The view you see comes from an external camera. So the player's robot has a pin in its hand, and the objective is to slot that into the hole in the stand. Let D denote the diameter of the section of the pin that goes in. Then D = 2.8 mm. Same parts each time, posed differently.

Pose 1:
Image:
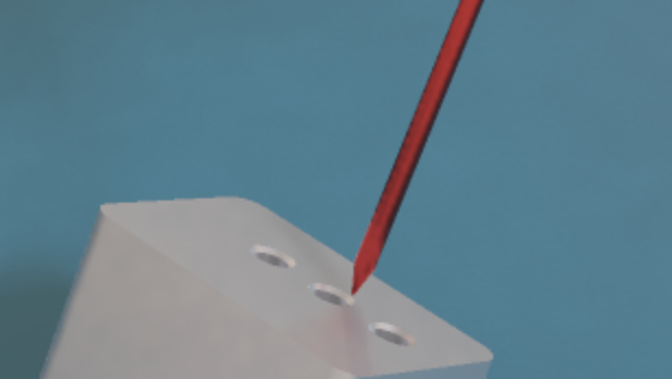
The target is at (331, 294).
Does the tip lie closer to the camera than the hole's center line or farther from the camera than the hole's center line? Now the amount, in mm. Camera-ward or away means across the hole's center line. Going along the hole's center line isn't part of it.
1.4 mm farther

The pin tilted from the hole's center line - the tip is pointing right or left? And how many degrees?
1.1° left

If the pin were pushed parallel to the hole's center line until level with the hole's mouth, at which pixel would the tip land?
(351, 298)

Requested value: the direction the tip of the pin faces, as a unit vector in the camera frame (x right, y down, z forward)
[-0.35, 0.91, 0.22]

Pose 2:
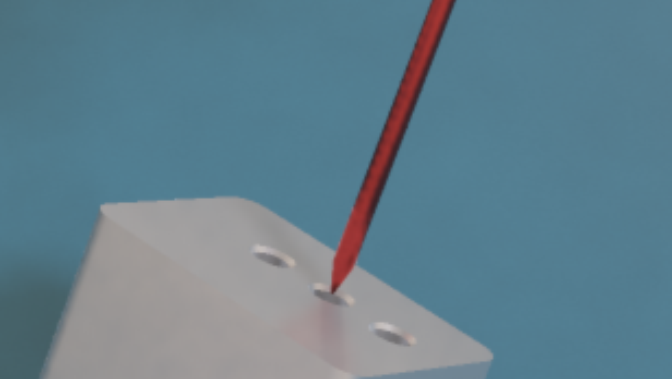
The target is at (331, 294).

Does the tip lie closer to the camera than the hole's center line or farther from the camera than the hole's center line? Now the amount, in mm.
0.0 mm

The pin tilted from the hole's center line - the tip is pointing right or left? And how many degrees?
0.0°

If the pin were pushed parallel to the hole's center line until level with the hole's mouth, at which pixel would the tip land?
(331, 294)

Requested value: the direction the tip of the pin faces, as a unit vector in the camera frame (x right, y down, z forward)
[-0.33, 0.91, 0.26]

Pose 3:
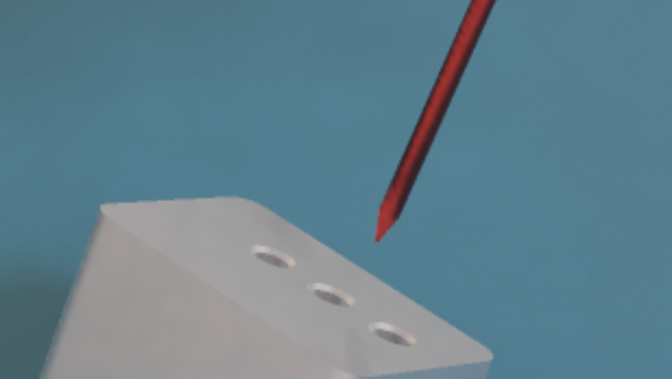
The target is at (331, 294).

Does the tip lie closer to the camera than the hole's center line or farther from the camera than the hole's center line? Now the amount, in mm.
1.1 mm closer

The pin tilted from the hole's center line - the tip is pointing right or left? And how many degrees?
2.7° left

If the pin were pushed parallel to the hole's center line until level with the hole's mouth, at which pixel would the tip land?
(352, 305)

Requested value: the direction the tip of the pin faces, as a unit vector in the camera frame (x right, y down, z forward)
[-0.36, 0.87, 0.34]

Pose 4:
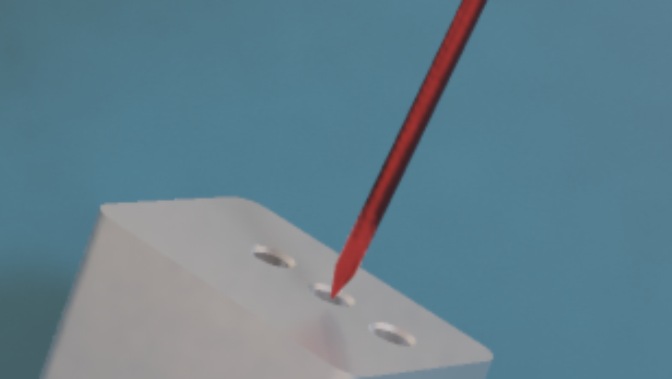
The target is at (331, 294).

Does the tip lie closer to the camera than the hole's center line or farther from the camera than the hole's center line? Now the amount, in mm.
5.0 mm closer

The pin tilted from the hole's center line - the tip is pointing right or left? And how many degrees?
4.4° left

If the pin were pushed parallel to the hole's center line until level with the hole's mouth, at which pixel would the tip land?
(328, 307)

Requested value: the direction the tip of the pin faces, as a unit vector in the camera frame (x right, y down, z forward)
[-0.39, 0.86, 0.33]
